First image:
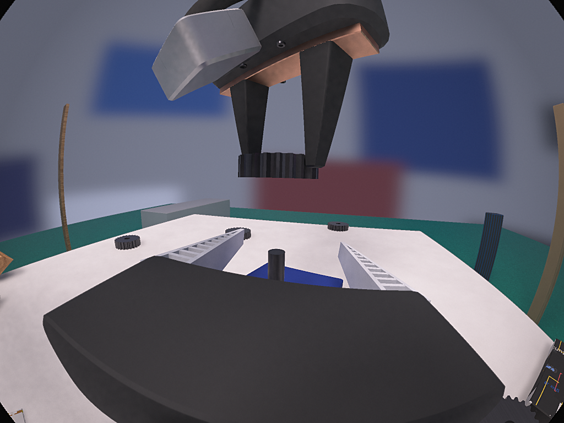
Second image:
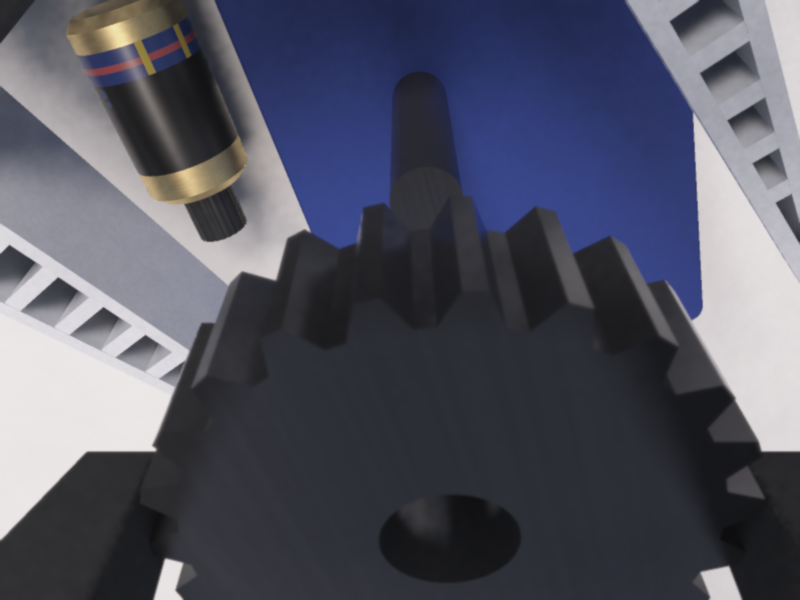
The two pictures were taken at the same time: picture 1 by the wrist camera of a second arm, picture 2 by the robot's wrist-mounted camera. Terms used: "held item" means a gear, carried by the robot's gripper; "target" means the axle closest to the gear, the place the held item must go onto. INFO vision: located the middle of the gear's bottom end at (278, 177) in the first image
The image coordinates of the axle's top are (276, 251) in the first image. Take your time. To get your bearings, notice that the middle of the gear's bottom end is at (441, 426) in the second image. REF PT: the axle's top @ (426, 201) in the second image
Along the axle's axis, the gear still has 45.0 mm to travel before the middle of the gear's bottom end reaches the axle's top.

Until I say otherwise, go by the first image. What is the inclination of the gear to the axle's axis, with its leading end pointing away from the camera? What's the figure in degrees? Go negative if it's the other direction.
0
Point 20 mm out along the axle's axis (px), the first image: (277, 220)
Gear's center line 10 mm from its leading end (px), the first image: (278, 160)
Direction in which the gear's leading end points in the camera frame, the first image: [-0.03, 0.99, 0.16]
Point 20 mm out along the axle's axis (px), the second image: (431, 276)
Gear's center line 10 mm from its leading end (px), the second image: (448, 517)
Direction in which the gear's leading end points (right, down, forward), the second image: [0.00, -0.57, 0.82]
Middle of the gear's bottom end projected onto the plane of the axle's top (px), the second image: (426, 201)
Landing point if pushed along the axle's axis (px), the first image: (276, 251)
